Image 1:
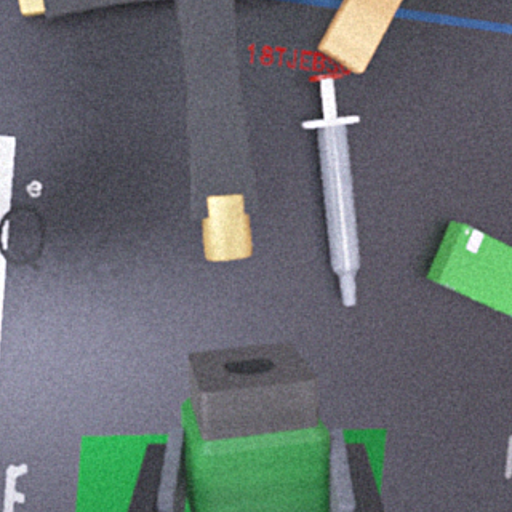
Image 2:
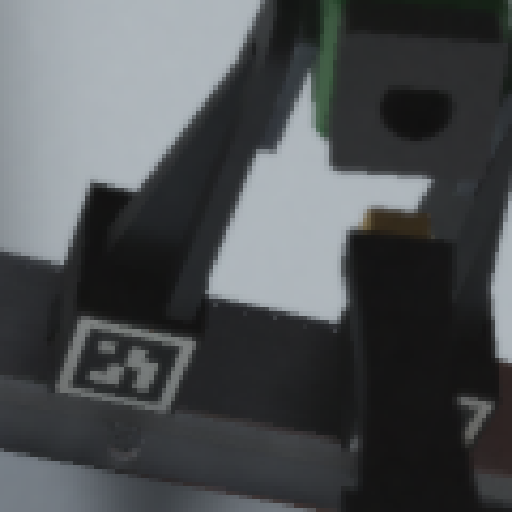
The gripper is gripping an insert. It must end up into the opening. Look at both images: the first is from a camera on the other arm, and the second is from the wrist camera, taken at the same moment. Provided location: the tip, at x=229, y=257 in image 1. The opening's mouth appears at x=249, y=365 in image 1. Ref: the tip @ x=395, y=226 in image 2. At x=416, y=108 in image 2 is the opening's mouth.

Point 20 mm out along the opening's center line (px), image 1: x=244, y=240
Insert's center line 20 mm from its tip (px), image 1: x=216, y=124
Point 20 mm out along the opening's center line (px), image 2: x=430, y=213
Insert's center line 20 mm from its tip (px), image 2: x=402, y=332
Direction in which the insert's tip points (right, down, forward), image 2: [0.01, -0.45, 0.89]
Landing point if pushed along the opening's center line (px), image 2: x=386, y=130
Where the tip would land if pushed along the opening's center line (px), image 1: x=233, y=374
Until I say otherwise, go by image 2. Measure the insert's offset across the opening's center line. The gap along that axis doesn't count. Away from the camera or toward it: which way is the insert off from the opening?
away
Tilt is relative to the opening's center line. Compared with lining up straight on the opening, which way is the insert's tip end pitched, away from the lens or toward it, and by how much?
Away from the lens, 6°
